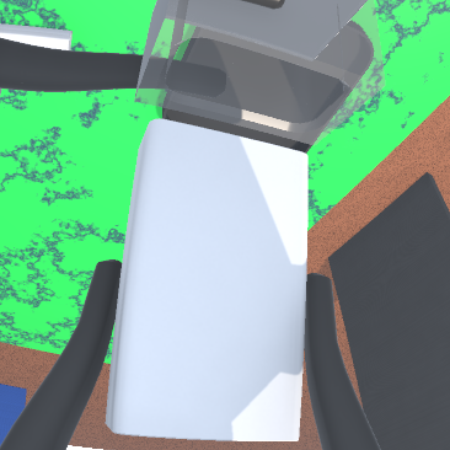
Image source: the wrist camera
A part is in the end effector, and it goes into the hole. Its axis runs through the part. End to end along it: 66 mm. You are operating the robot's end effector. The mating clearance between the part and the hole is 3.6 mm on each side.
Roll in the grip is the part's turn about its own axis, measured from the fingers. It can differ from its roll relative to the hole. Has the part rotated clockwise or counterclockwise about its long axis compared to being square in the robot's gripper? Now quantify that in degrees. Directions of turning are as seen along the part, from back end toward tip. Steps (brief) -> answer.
Across its tip, its midline runs from (143, 135) to (294, 169)
Square in the fingers, that would run from (143, 148) to (302, 157)
So it's rolled about 20° clockwise
=> Clockwise, 20°
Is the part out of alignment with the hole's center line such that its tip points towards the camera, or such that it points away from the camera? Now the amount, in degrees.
0°
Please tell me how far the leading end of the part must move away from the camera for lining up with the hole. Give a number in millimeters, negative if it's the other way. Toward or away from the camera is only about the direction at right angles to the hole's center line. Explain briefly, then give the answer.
Tip at (222, 152), hole at (254, 90)
Gap along the axis ≈ 21.2 mm
Pushed straight in, it lands at (228, 82)
Its miss has a component of 6.5 px towards the camera
Scale that way ≈ 2.17 px/mm
Offset = 6.5 / 2.17 = 3.0 mm
=> 3.0
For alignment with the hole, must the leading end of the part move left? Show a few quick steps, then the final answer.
Tip at (222, 152), hole at (254, 90)
Gap along the axis ≈ 21.2 mm
Pushed straight in, it lands at (228, 82)
Its miss has a component of 26.4 px left
Scale that way ≈ 3.77 px/mm
Offset = 26.4 / 3.77 = 7.0 mm
=> No
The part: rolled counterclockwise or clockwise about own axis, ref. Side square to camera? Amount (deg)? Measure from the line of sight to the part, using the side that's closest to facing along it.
Clockwise, 17°
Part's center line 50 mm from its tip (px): (205, 362)
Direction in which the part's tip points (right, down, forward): [0.07, -0.95, 0.29]
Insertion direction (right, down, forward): [0.07, -0.95, 0.29]
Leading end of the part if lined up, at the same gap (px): (250, 159)
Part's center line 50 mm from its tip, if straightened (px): (205, 362)
